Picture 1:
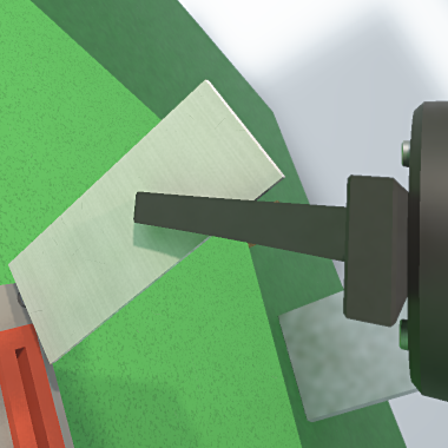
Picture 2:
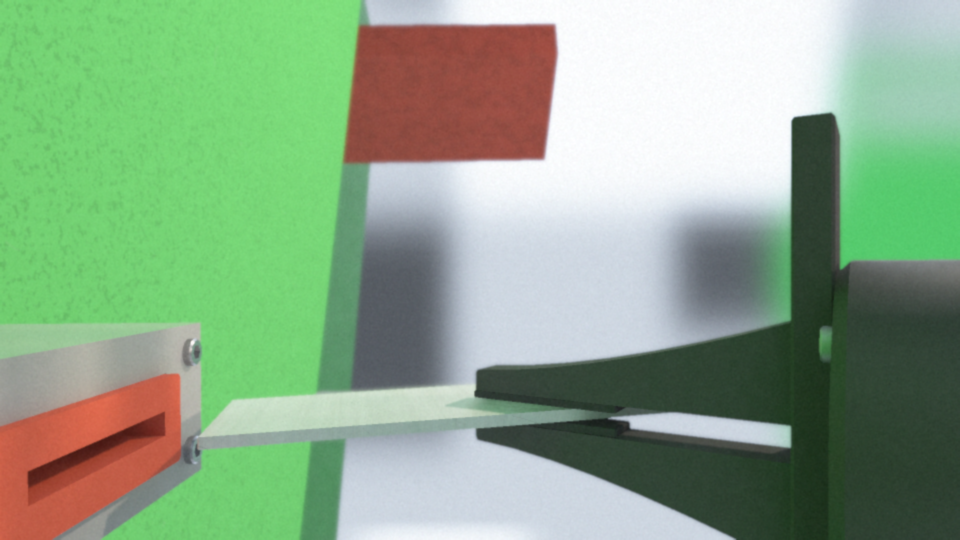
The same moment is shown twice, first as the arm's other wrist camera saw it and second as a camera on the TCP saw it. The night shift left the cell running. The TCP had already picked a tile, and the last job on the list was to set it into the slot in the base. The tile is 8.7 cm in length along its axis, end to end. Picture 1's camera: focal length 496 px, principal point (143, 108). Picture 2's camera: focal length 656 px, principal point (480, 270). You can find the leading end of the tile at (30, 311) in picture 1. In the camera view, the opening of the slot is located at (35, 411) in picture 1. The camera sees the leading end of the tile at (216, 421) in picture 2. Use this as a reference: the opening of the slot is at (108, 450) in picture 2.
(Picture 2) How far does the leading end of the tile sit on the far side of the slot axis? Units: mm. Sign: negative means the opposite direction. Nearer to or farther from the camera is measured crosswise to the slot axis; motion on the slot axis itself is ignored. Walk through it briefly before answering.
Picture 2: tip at (216, 421), slot at (108, 450)
Picture 1: tip at (30, 311), slot at (35, 411)
Let g be the gap along the axis, d the offset away from picture 2's camera, and s the offset downward in picture 2
s ≈ -4.6 mm
In picture 2 it looks 17.6 mm out along the axis: 0.87 g + 0.49 d + 0.01 s = 17.6
In picture 1 it looks -26.2 mm across the axis (down is positive): -0.98 d + 0.19 s = -26.2
Solving: g = 5.7 mm, d = 25.8 mm
So: 25.8

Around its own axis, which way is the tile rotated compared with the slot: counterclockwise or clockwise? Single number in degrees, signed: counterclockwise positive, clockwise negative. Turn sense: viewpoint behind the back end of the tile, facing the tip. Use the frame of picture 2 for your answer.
0

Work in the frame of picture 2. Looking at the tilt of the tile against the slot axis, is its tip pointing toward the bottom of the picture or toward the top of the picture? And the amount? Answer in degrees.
down, 4 deg

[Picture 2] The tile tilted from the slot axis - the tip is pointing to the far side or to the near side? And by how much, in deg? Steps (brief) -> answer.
If it were straight, the tile would be seen about 68° from end-on
It's seen about 79° from end-on
Its back end leans 79 - 68 = 11° to the far side, so its tip points to the near side
So: near side, 11 deg

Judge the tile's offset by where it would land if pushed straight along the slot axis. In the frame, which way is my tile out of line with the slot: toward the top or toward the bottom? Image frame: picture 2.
top
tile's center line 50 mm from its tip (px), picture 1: (142, 213)
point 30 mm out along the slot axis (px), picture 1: (115, 380)
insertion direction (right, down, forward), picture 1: [-0.79, 0.50, 0.37]
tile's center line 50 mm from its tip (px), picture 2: (473, 403)
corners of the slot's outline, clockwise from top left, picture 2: (27, 471), (165, 411), (165, 435), (27, 506)
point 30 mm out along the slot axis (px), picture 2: (305, 449)
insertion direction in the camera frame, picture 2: [-1.00, 0.01, 0.01]
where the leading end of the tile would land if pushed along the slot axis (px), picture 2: (187, 422)
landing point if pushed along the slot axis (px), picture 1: (17, 317)
